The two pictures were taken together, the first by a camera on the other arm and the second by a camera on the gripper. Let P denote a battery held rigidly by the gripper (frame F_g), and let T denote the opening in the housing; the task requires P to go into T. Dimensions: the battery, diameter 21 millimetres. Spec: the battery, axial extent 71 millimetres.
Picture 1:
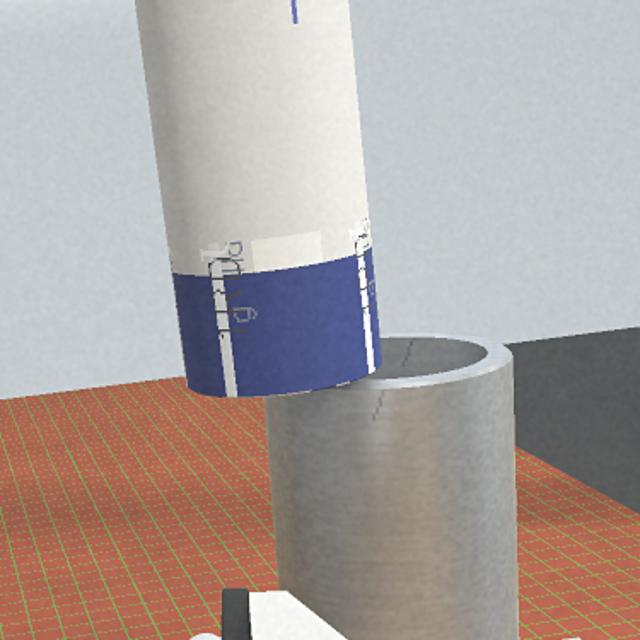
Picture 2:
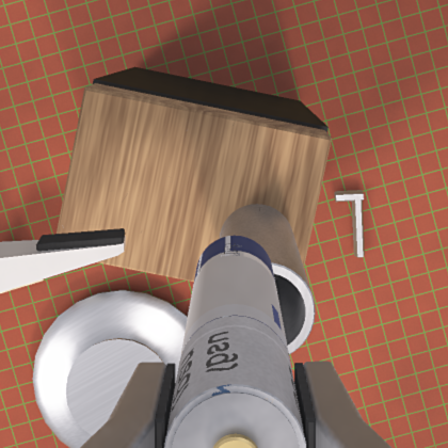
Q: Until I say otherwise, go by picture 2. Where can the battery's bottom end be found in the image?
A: (234, 273)

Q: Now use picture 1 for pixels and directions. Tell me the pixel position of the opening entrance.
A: (385, 357)

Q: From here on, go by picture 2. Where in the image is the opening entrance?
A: (264, 312)

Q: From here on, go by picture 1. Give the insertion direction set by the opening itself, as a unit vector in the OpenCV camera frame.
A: [0.08, 0.96, 0.27]

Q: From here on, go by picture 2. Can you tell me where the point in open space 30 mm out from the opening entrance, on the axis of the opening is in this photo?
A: (272, 380)

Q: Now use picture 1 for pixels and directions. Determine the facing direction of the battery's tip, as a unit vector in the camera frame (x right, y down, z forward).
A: [0.13, 0.96, 0.27]

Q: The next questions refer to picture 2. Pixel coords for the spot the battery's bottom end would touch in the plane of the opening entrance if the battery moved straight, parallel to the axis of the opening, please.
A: (234, 272)

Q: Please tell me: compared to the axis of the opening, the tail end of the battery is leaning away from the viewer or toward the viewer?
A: toward

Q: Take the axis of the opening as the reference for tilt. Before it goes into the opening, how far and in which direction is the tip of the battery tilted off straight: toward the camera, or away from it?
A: 3° away from the camera

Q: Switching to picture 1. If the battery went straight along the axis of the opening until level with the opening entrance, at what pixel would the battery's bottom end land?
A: (284, 380)

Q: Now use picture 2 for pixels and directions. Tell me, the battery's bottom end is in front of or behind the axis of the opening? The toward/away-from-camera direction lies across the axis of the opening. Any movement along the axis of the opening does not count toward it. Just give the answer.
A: in front

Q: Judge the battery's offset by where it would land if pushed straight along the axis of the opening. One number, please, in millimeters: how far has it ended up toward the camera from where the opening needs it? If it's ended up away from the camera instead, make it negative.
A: +12 mm

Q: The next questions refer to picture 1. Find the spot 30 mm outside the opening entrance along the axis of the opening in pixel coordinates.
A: (371, 80)

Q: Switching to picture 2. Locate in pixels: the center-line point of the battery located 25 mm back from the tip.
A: (234, 315)

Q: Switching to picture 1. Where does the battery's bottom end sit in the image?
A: (284, 375)

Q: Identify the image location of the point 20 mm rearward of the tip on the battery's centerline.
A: (262, 186)

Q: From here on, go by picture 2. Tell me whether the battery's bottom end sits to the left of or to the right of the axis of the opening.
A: left

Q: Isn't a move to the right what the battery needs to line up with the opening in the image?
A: Yes

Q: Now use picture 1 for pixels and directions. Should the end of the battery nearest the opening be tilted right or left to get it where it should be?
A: left

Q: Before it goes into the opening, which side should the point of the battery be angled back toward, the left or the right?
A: It should be angled back toward the left.
